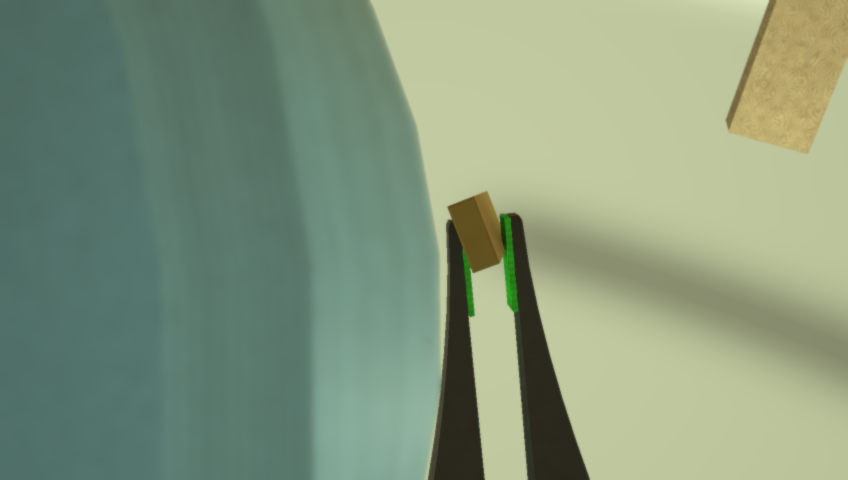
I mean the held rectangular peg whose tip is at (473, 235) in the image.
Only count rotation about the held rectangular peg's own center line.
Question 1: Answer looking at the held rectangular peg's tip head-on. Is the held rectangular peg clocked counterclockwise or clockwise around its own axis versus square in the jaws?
Counterclockwise
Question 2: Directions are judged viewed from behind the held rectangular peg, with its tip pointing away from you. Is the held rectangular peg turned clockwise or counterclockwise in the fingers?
Clockwise
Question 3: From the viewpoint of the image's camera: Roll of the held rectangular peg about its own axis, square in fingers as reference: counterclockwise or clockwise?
Counterclockwise
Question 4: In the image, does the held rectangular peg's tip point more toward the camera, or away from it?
Toward
